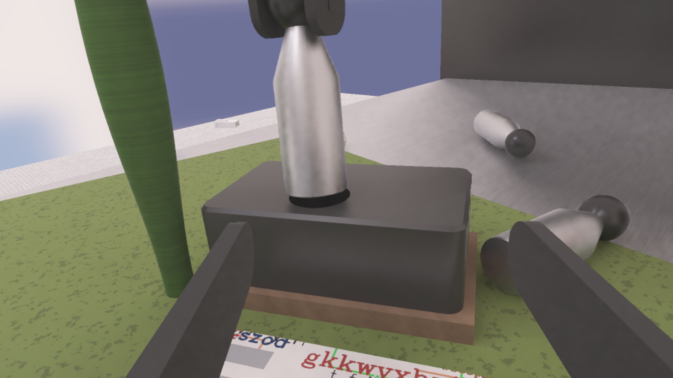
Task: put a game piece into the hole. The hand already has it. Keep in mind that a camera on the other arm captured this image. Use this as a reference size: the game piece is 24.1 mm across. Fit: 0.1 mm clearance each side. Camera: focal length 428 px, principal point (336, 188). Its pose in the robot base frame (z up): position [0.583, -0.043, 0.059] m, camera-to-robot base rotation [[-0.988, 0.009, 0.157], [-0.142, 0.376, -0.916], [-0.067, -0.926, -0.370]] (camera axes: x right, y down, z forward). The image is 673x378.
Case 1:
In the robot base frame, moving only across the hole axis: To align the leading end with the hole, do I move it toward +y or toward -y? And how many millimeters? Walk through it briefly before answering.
Move to the right ≈ 1.0 mm, along [-0.98, -0.21, 0.00]
Move away from the viewer ≈ 2.2 mm, along [0.21, -0.98, 0.00]
y: 1.0 × -0.21 + 2.2 × -0.98 = -2.4 mm
Answer: -y, 2.4 mm
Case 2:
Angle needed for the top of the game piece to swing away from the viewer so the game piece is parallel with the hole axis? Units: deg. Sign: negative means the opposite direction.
-8
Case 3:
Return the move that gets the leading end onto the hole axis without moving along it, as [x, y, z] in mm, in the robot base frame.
[-0.5, -2.4, 0.0]
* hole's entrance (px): (319, 195)
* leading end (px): (316, 189)
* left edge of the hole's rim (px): (288, 198)
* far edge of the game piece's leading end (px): (315, 183)
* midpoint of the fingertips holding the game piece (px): (299, 36)
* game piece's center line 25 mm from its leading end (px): (310, 125)
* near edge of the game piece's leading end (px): (317, 197)
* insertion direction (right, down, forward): [0.07, 0.93, 0.37]
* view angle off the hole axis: 68 degrees
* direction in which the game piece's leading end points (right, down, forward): [0.08, 0.97, 0.24]
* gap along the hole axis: 3.3 mm
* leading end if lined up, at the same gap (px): (318, 187)
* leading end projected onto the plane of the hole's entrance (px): (317, 197)
